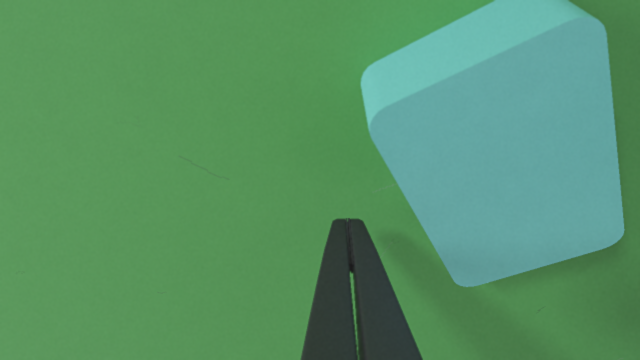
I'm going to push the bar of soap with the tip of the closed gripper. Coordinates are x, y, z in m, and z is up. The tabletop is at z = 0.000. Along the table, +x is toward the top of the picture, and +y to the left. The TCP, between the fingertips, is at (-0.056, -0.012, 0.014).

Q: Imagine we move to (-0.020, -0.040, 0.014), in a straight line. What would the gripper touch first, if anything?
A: The bar of soap
